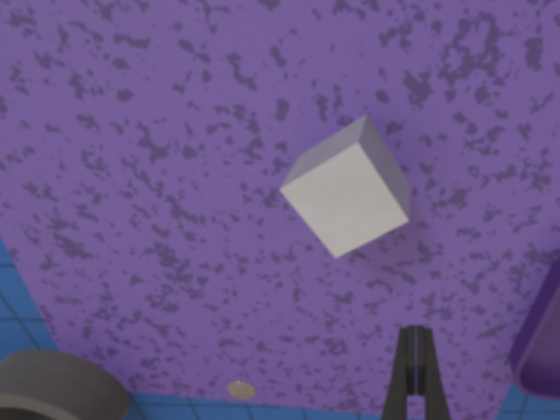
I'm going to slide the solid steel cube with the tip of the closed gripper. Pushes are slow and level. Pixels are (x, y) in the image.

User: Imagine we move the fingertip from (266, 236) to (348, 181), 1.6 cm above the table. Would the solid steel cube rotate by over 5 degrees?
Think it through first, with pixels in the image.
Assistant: In the image, it goes mostly right.
The center of mass is at (351, 186). Projected to the push's height, it's at (353, 179).
The push's line passes through the center of mass.
Pushing right, through the center of mass, slides it with almost no turn.
Answer: No.
